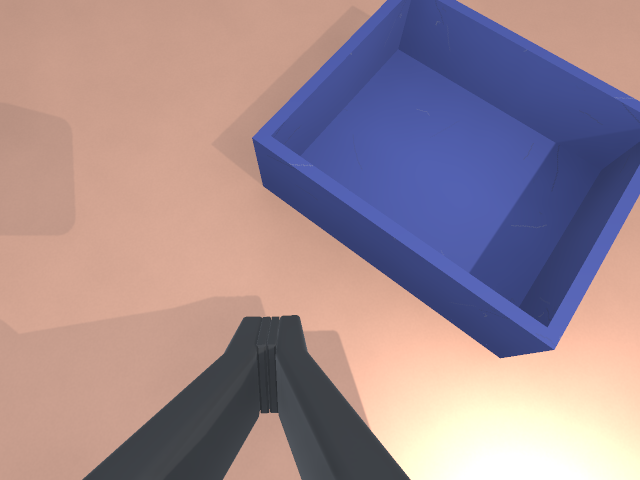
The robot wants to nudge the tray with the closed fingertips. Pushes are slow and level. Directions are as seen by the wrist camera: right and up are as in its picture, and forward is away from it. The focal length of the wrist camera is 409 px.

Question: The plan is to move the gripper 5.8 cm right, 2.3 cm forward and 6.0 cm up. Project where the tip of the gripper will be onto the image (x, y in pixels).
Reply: [450, 153]

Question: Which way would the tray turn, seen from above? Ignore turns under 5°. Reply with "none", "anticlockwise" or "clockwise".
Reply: none
